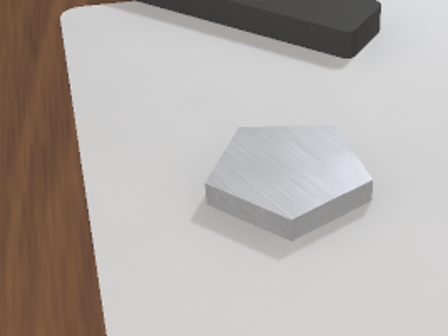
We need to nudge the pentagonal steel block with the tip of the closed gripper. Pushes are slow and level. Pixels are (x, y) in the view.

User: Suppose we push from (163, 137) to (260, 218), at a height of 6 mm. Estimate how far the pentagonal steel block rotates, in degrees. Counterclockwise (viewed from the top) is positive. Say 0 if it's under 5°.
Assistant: 45
